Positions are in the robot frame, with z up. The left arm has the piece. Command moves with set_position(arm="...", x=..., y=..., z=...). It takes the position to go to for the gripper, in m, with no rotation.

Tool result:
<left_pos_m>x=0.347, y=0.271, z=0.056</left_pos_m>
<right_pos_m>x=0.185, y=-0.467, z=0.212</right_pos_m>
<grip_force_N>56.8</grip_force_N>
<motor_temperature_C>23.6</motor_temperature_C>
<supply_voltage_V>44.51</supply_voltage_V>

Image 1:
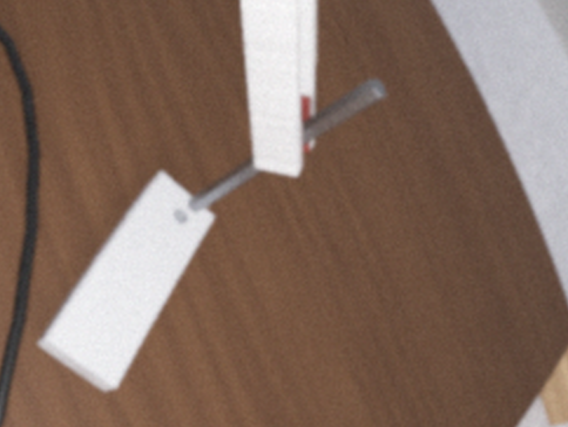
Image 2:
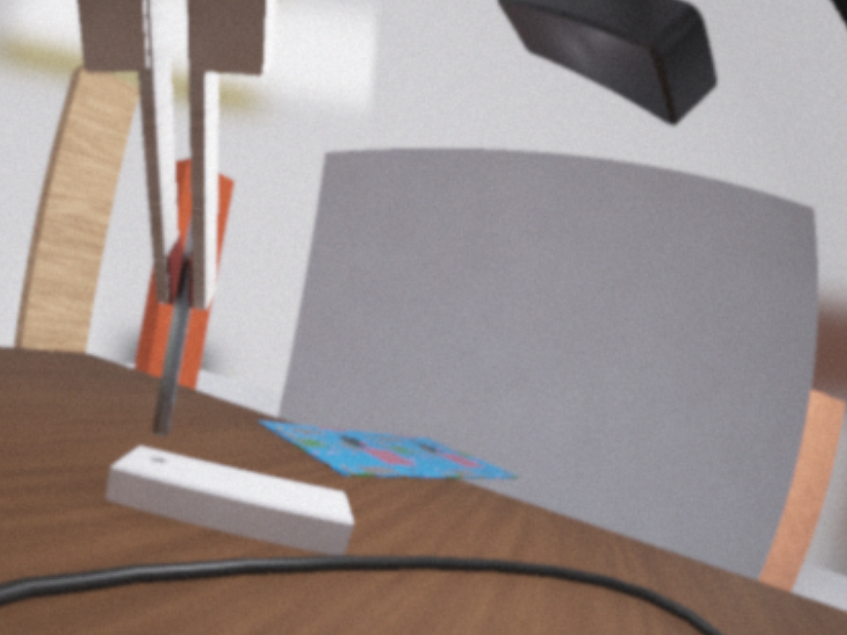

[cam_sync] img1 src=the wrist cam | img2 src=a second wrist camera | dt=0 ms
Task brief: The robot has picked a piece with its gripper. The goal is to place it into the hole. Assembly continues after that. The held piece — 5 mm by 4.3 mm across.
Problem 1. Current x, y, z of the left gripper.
x=0.347, y=0.271, z=0.056
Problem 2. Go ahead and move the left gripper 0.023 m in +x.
set_position(arm="left", x=0.370, y=0.271, z=0.056)
